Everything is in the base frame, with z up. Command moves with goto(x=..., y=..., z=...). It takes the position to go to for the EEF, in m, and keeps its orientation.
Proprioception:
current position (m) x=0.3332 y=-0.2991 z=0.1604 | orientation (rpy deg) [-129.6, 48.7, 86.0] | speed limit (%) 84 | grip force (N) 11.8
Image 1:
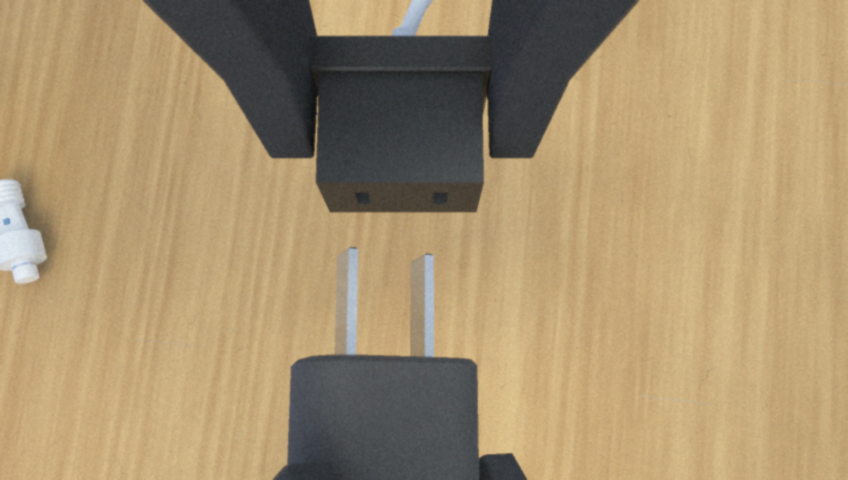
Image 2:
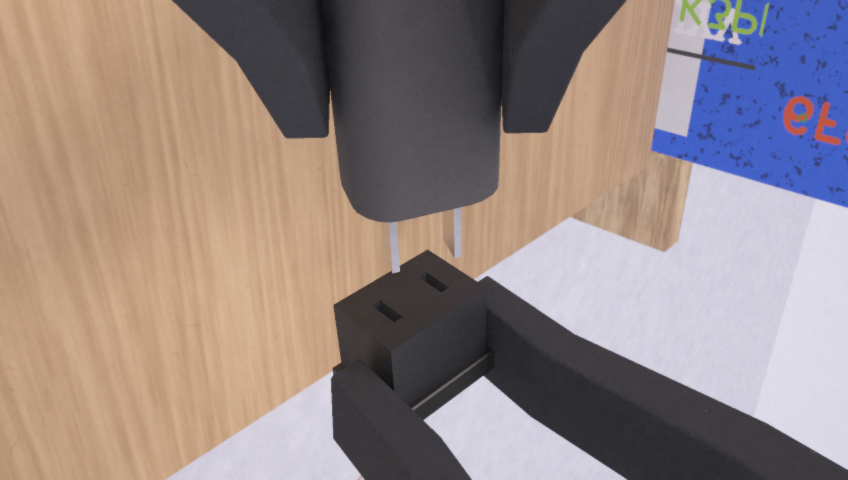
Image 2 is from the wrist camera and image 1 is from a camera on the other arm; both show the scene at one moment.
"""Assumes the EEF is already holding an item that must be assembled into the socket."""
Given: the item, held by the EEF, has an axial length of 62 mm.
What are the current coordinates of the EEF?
x=0.3332 y=-0.2991 z=0.1604
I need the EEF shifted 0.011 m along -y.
goto(x=0.3332, y=-0.3101, z=0.1604)
